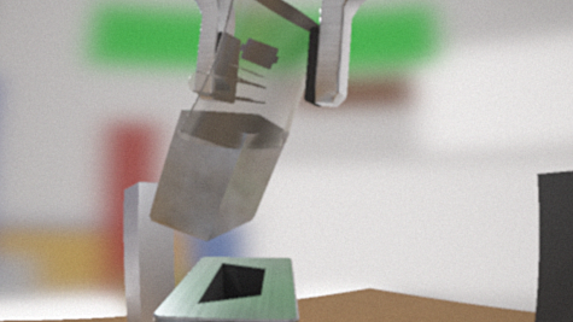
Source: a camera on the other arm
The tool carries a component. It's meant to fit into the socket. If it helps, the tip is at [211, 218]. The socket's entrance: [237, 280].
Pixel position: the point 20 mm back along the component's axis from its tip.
[243, 133]

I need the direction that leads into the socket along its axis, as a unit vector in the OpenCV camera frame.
[0.00, 0.99, 0.10]

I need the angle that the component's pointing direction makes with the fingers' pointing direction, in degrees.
21.1

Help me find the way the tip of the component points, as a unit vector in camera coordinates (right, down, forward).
[-0.38, 0.86, 0.33]

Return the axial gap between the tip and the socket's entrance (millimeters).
13.0

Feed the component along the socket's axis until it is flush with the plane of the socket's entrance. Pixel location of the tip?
[213, 275]

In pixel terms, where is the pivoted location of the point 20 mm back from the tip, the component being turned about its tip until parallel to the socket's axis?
[211, 126]

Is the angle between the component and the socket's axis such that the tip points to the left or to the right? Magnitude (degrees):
19.6 deg left

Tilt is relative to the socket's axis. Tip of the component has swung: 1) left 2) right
1

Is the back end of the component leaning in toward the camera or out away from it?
toward

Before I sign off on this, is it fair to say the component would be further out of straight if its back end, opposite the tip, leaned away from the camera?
No

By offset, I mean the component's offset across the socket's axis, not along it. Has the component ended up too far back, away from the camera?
Yes

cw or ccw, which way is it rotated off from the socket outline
cw

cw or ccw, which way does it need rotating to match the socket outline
ccw
